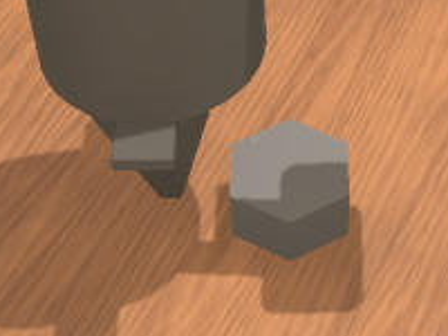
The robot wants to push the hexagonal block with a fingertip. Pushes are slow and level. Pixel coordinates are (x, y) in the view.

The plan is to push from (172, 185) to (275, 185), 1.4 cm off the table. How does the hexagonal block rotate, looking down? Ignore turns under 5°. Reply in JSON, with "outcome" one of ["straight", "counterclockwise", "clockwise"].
{"outcome": "straight"}
